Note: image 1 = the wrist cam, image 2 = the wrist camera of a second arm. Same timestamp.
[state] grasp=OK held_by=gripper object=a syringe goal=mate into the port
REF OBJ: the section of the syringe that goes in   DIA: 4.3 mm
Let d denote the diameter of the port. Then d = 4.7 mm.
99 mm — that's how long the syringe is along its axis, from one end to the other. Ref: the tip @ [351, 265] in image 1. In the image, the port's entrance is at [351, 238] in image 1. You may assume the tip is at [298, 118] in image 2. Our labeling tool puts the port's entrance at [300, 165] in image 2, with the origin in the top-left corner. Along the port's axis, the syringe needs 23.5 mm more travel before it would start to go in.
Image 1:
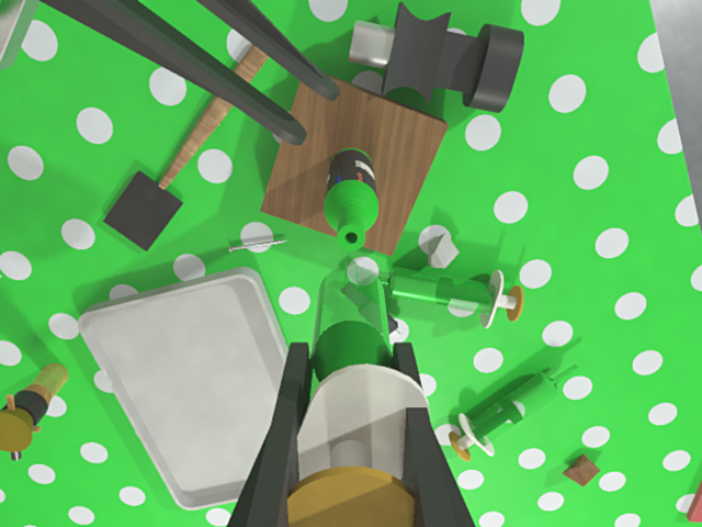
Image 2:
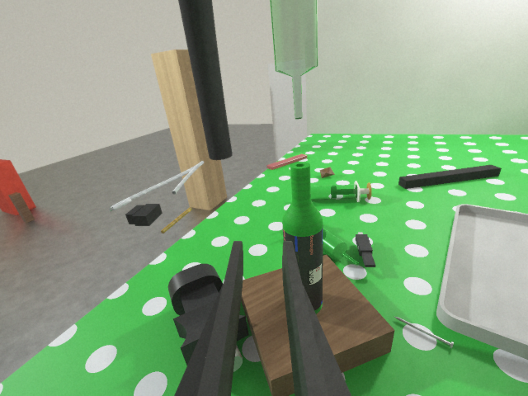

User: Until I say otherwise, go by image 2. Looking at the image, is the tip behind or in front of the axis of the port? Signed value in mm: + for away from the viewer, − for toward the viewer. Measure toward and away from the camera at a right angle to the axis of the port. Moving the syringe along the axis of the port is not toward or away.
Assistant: 0

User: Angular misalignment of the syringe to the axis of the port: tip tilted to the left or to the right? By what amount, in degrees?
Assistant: 0.4 degrees right

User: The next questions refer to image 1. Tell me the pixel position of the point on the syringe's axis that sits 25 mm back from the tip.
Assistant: [351, 301]

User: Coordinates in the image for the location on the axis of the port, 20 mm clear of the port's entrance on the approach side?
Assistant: [351, 260]

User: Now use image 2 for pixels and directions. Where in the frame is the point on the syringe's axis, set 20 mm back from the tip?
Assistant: [296, 71]

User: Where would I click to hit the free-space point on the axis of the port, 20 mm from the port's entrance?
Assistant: [298, 125]

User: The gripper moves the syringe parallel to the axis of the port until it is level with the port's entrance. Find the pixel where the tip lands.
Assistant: [300, 165]

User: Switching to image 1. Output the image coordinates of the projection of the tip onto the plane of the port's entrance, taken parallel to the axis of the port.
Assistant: [351, 238]
